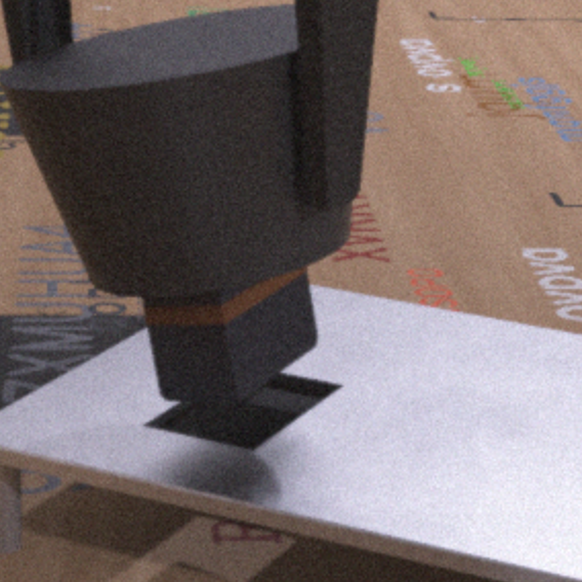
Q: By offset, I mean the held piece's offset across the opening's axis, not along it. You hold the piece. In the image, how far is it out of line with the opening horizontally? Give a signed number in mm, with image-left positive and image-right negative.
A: +0.7 mm

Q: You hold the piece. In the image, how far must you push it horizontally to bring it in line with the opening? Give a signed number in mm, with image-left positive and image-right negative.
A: -0.7 mm

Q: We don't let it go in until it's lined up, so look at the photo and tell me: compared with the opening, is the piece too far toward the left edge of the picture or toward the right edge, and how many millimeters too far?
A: Toward the left edge, 0.7 mm

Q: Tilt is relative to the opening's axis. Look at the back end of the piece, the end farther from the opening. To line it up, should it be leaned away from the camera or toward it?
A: Toward it

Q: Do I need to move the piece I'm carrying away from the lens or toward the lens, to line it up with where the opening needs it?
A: I need to move it away from the lens.

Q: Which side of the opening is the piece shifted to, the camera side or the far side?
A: The camera side, 5.2 mm.

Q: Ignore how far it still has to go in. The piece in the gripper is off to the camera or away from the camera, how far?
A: To the camera, 5.2 mm.

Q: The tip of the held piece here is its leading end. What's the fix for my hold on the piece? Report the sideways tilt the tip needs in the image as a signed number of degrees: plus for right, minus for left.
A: -11°
